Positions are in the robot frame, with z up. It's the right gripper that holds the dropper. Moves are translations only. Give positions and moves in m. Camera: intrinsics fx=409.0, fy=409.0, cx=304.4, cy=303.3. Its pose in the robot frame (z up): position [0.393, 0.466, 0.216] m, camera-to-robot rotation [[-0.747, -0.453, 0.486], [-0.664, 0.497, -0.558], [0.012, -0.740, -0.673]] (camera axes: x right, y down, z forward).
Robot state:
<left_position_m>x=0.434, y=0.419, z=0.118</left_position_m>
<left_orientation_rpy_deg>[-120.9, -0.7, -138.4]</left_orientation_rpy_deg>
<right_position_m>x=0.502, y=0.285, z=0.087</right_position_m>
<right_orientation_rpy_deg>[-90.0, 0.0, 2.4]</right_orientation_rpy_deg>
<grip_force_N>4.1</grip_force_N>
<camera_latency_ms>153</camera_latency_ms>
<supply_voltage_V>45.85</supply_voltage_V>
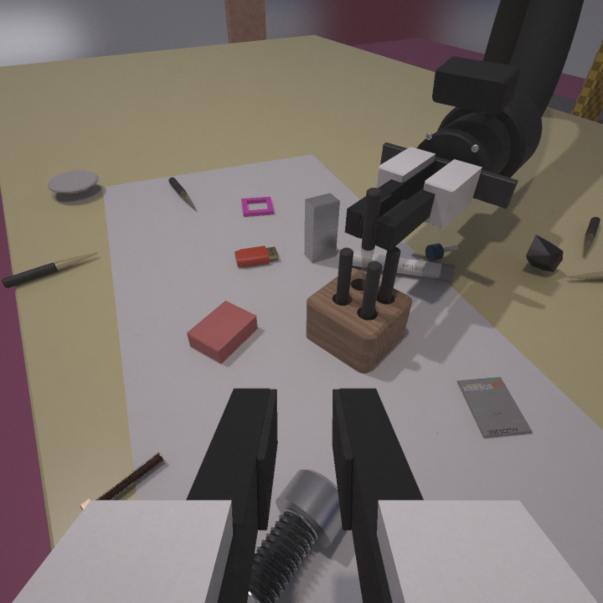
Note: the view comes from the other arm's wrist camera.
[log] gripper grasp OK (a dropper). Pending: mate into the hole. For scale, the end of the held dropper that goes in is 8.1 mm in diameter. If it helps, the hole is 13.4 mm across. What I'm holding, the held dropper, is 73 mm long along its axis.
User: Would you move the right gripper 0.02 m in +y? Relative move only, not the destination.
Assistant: x=0.000, y=0.020, z=0.000
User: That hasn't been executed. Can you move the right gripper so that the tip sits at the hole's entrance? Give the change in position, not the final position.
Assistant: x=0.006, y=-0.006, z=-0.004
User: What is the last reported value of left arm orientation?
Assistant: [-120.9, -0.7, -138.4]
